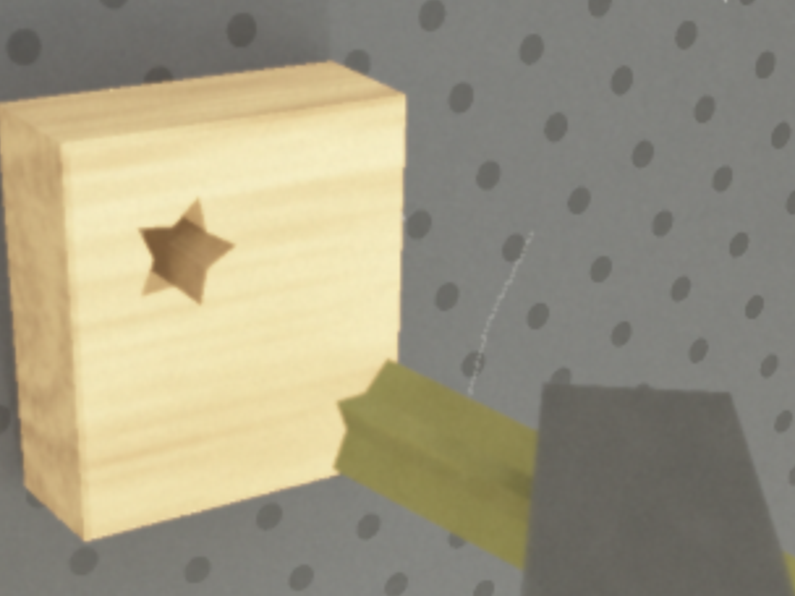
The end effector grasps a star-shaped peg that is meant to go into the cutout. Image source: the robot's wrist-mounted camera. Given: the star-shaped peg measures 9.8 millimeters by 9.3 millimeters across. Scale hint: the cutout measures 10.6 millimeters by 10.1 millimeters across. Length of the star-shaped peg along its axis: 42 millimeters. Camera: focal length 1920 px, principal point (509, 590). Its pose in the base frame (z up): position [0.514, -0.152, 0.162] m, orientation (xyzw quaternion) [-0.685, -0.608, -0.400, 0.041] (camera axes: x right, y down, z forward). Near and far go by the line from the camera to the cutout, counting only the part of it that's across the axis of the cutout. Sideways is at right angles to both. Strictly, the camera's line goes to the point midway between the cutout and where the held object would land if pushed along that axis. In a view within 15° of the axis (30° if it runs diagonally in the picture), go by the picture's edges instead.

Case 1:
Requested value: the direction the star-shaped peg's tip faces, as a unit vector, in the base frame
[-0.07, -0.24, -0.97]
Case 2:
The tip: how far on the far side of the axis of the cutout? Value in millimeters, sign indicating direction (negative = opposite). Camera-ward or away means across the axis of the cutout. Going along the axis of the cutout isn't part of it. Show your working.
Tip at (369, 418), cutout at (183, 254)
Gap along the axis ≈ 32.2 mm
Pushed straight in, it lands at (176, 287)
Its miss has a component of 11.9 px to the far side
Scale that way ≈ 9.37 px/mm
Offset = 11.9 / 9.37 = 1.3 mm
Answer: 1.3
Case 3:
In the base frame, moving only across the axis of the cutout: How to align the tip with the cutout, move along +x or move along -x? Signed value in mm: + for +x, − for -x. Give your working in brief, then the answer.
Move toward the bottom of the picture ≈ -2.9 mm, along [0.78, -0.63, 0.00]
Move to the far side ≈ -1.3 mm, along [0.63, 0.78, 0.00]
x: -2.9 × 0.78 + -1.3 × 0.63 = -3.1 mm
Answer: -3.1
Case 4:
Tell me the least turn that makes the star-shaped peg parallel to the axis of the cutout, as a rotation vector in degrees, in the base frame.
[14, -4, 0]
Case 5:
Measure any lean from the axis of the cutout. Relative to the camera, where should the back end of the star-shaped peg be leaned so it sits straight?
Toward the camera
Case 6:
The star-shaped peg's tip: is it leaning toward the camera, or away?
toward
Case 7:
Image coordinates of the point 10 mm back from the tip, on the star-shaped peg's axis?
(464, 467)
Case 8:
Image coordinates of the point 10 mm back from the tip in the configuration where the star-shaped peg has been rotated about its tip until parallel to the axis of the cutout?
(441, 466)
